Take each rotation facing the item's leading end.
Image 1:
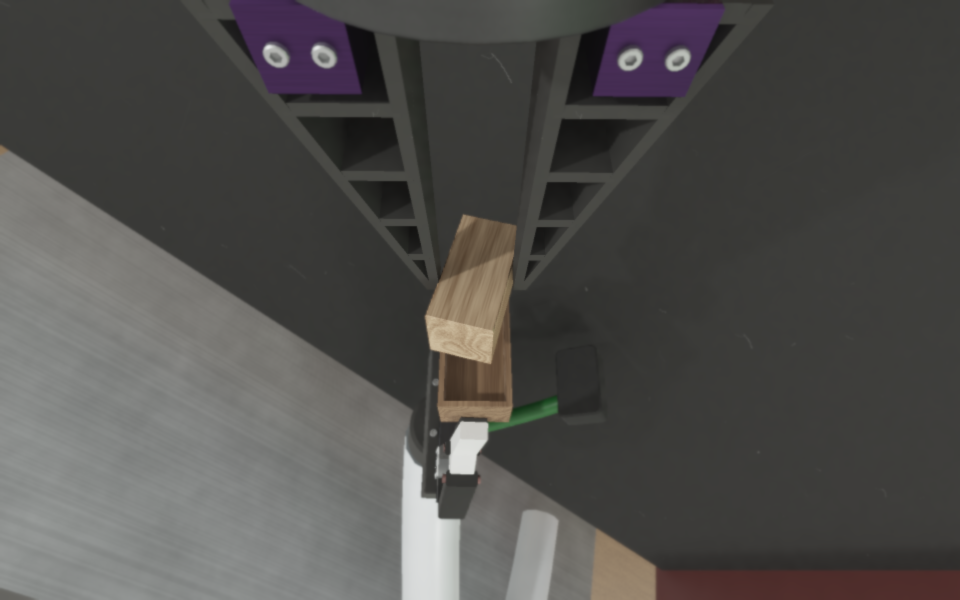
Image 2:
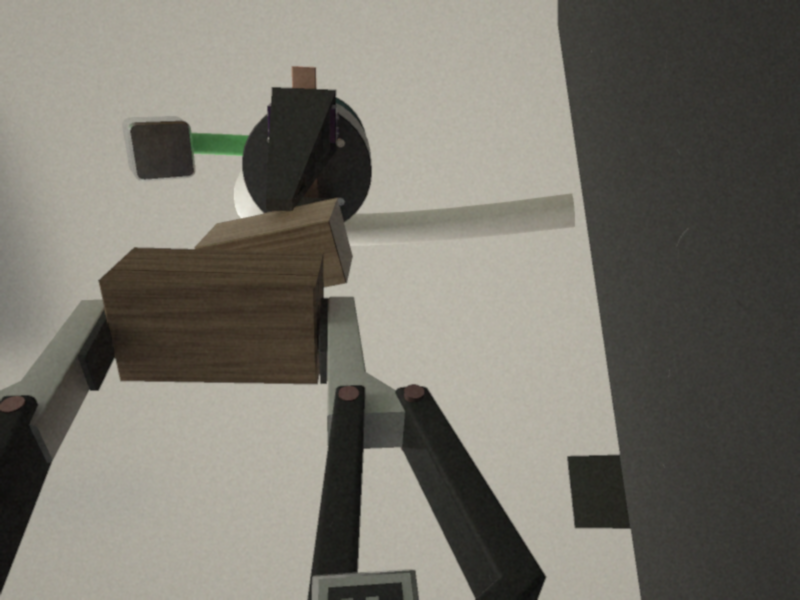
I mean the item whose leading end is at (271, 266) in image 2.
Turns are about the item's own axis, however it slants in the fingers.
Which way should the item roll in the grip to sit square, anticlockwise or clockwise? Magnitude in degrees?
15° clockwise
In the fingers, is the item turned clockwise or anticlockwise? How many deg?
15° anticlockwise
